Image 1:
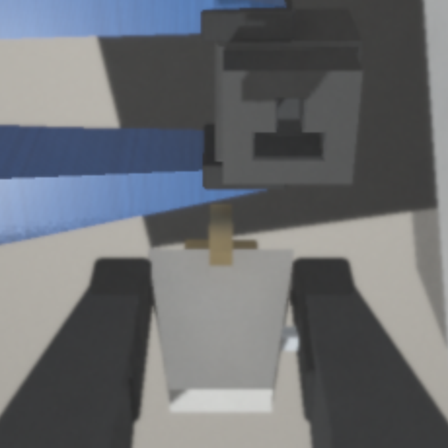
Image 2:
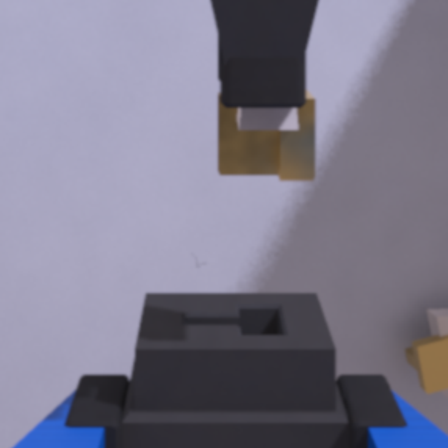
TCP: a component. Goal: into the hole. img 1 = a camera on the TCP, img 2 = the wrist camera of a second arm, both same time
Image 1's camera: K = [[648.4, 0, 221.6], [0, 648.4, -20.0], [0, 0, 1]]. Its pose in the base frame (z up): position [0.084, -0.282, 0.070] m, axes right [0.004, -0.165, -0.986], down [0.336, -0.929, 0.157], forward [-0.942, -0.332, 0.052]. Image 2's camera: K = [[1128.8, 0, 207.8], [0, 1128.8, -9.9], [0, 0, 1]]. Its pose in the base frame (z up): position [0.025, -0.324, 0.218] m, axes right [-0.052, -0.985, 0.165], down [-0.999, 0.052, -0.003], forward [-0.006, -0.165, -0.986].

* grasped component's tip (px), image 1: (221, 232)
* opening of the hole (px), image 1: (290, 129)
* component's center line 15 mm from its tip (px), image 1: (220, 314)
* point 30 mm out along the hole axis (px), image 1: (310, 254)
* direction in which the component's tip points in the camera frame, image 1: [0.00, -0.38, 0.92]
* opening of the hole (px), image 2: (233, 318)
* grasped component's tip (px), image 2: (264, 172)
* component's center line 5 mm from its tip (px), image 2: (264, 132)
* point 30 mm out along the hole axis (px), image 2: (233, 97)
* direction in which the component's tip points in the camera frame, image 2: [0.00, 1.00, 0.01]
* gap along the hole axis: 0.0220 m
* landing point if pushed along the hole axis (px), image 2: (264, 350)
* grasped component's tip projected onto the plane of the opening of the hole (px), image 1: (221, 145)
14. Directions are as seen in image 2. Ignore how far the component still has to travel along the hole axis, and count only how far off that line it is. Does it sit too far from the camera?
No.
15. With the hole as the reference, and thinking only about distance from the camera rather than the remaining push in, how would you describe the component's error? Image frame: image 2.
Closer to the camera than the target
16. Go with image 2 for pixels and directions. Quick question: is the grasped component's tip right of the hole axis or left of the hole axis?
right
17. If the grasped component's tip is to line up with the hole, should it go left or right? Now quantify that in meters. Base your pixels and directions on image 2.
0.0040 m left
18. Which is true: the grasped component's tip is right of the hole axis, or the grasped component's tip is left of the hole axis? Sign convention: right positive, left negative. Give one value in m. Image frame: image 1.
-0.0130
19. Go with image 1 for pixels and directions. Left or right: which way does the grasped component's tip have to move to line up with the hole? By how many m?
0.0130 m right
